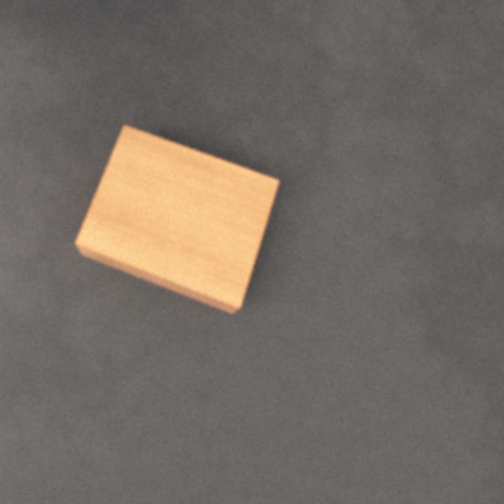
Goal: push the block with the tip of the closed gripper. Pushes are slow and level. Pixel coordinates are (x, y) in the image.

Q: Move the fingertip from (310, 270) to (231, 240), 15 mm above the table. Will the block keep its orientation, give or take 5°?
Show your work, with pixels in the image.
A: In the image, it goes mostly left.
The center of mass is at (177, 218).
The push's line passes through the center of mass.
Pushing left, through the center of mass, slides it with almost no turn.
Answer: Yes.
